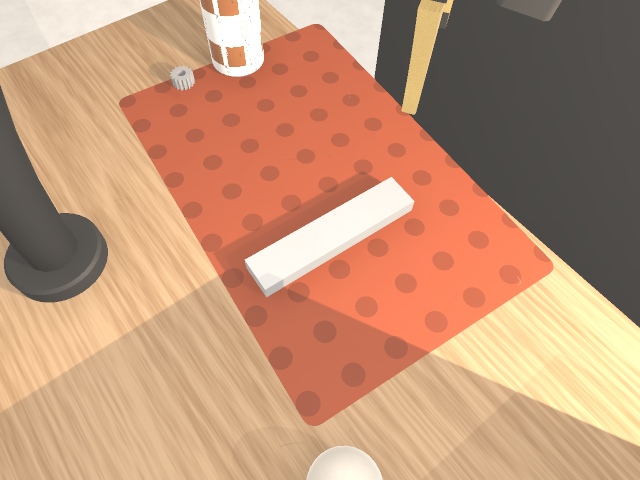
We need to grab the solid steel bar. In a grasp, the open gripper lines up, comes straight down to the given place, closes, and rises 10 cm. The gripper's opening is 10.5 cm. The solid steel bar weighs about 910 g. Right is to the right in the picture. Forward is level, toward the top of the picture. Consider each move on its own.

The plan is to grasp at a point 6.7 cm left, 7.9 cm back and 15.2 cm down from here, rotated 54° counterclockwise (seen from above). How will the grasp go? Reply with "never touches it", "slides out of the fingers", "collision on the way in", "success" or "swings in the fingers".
success

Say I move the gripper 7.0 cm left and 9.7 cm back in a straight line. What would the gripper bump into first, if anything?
Nothing

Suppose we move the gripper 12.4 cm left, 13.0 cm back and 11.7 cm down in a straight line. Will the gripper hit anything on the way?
No

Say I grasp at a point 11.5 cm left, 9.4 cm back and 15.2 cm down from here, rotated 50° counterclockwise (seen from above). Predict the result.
It swings in the fingers, since they grip too far from its center of mass.

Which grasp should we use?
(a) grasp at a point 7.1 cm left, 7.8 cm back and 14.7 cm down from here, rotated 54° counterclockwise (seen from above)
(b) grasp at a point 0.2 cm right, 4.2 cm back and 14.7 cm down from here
(a)
